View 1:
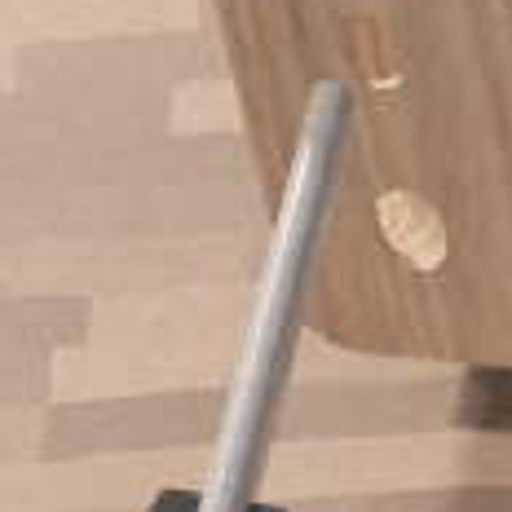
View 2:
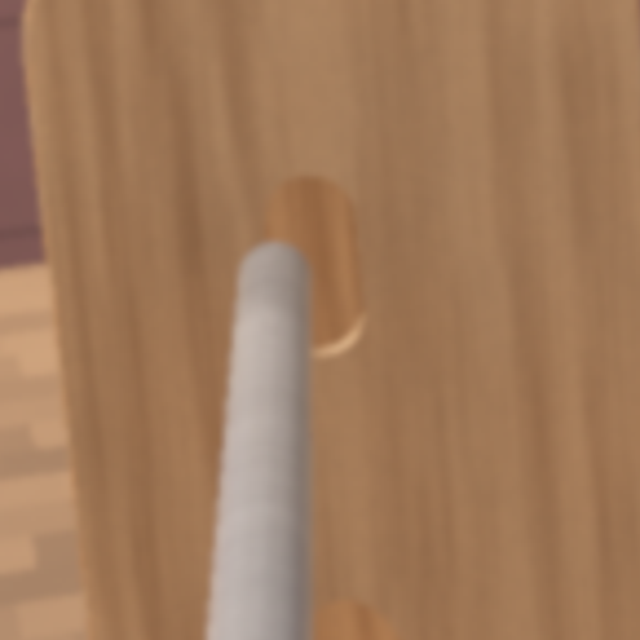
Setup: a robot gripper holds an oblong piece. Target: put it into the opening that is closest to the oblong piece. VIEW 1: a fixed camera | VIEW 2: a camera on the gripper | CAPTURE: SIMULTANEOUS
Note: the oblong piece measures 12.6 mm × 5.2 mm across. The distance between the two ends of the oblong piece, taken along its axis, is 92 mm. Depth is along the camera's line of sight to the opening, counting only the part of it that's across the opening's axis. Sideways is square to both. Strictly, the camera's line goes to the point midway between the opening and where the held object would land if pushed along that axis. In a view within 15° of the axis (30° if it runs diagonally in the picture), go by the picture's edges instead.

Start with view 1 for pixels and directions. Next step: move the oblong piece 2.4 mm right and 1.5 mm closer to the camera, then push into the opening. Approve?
Not yet. Twist the oblong piece 9° counterclockwise, as seen from its back end. Then make that move, and slide it straight in.
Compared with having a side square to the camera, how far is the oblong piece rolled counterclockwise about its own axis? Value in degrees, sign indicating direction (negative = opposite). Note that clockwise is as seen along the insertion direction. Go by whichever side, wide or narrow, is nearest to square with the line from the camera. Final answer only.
10
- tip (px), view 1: (332, 114)
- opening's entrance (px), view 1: (371, 50)
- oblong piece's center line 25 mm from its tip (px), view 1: (294, 256)
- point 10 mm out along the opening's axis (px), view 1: (355, 106)
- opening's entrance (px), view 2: (314, 266)
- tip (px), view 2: (272, 327)
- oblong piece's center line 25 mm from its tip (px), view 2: (266, 456)
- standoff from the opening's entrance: 11.2 mm
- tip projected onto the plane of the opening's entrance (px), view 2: (278, 276)
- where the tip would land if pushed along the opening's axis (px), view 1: (351, 52)
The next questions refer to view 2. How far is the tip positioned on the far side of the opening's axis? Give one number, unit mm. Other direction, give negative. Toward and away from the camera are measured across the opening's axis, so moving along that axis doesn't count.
1.1
